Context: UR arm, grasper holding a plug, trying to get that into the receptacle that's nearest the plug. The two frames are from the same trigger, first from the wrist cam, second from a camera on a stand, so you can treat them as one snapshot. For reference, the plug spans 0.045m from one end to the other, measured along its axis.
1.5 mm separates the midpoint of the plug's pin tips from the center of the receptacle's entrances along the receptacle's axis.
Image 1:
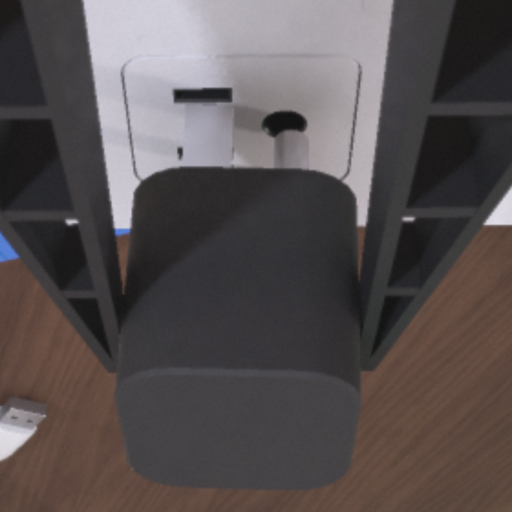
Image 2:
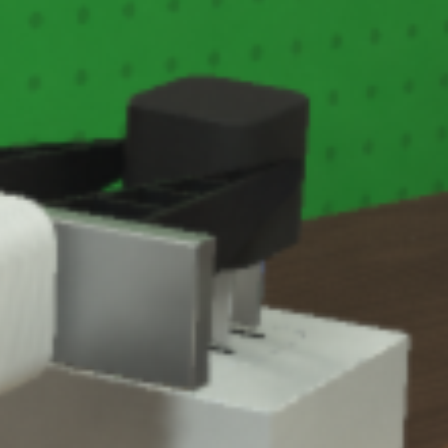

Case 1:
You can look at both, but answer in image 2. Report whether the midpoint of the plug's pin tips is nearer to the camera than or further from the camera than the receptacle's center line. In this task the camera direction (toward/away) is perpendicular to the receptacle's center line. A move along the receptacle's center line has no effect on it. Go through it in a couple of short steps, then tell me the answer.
Image 2: tip at (204, 327), receptacle at (206, 336)
Image 1: tip at (248, 137), receptacle at (241, 125)
Let g be the gap along the axis, d the offset away from image 2's camera, and s the offset to the right in image 2
s ≈ -0.5 mm
In image 2 it looks 1.8 mm out along the axis: 0.96 g + 0.28 d = 1.8
In image 1 it looks 1.0 mm across the axis (right is positive): 0.45 d - 0.89 s = 1.0
Solving: g = 1.5 mm, d = 1.2 mm
=> Further
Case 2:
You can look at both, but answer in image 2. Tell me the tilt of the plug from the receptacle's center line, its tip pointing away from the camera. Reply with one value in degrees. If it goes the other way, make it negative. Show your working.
If it were straight, the plug would be seen about 74° from end-on
It's seen about 72° from end-on
Its back end leans 74 - 72 = 2° nearer to the camera, so its tip points further from the camera
=> 2
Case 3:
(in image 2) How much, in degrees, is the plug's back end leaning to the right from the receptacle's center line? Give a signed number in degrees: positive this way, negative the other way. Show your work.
Tip at (204, 327)
30 mm back along its center line: (214, 176)
If it were straight, that would be at (210, 174)
The difference has a component of 3.6 px to the right
At about 5.32 px/mm, that's 3.6 / 5.32 = 0.7 mm
Its back end leans asin(0.7 / 30) = 1° that way, so its tip points to the left
=> 1
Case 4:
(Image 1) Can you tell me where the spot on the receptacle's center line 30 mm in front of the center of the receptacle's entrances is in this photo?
(243, 315)
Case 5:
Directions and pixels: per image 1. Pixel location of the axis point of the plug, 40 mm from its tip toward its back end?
(239, 397)
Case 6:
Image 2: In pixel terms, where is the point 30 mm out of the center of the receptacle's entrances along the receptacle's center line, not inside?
(213, 183)
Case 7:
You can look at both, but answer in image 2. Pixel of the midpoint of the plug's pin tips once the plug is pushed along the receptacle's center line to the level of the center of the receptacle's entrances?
(203, 334)
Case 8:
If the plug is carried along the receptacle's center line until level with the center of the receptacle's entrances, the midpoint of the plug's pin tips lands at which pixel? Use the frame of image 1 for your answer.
(248, 129)
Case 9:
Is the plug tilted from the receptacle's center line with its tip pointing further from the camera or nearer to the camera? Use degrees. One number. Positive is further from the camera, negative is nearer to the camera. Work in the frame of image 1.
1
